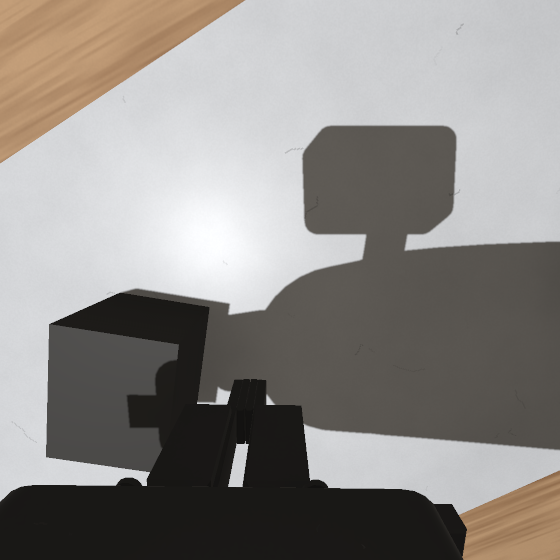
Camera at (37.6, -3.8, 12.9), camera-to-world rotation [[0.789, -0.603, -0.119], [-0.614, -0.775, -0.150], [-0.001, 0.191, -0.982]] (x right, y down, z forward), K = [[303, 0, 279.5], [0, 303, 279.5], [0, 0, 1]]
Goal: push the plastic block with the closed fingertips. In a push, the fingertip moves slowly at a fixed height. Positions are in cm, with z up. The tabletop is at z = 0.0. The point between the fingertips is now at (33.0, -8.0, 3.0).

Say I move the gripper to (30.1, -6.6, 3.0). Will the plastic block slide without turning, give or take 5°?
No.

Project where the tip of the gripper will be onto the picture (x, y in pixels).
(164, 411)

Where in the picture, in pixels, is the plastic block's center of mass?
(139, 371)
